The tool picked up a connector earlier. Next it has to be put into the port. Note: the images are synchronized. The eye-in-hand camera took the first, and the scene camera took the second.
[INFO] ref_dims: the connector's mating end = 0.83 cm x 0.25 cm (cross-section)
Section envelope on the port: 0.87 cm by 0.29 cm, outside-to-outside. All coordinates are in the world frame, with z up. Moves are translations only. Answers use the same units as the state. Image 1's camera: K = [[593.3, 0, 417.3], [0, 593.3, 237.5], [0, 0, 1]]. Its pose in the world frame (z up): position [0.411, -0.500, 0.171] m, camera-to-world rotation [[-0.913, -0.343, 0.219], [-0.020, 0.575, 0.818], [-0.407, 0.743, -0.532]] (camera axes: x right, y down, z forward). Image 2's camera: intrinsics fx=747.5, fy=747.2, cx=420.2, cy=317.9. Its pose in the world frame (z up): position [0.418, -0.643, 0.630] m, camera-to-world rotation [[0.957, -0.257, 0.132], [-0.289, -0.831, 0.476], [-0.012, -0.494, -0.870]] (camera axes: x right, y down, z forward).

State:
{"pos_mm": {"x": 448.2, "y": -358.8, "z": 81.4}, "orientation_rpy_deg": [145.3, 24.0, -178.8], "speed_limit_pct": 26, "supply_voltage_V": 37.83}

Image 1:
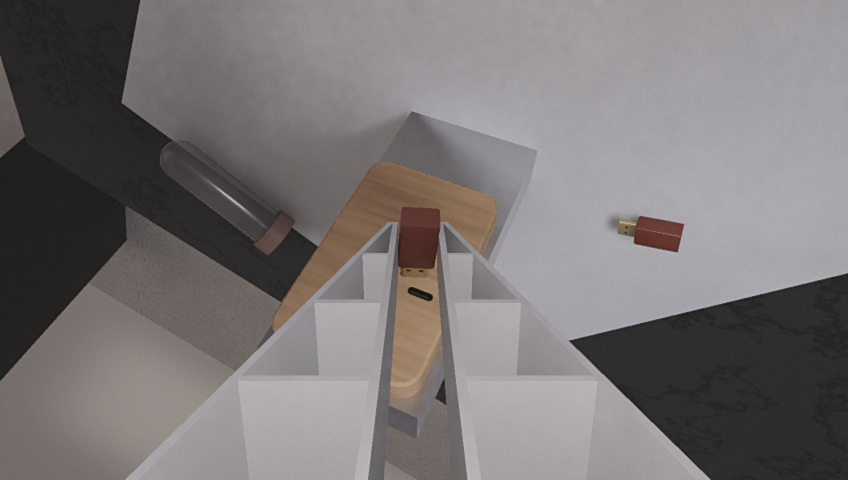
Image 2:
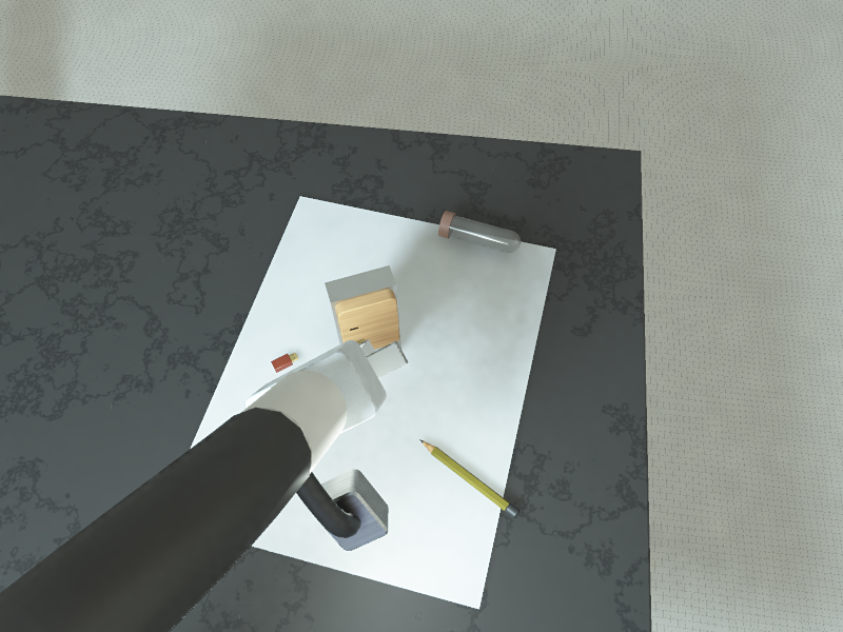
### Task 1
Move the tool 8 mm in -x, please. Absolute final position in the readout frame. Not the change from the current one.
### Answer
{"x": 440.2, "y": -358.8, "z": 81.4}

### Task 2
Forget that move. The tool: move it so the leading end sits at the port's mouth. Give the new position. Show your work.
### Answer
Now at {"x": 448.2, "y": -358.8, "z": 81.4}
Move by {"x": -1.6, "y": 12.6, "z": -1.5}
x: 448.2 - 1.6 = 446.6
y: -358.8 + 12.6 = -346.2
z: 81.4 - 1.5 = 79.9
Answer: {"x": 446.6, "y": -346.2, "z": 79.9}

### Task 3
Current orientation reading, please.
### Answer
[145.3, 24.0, -178.8]
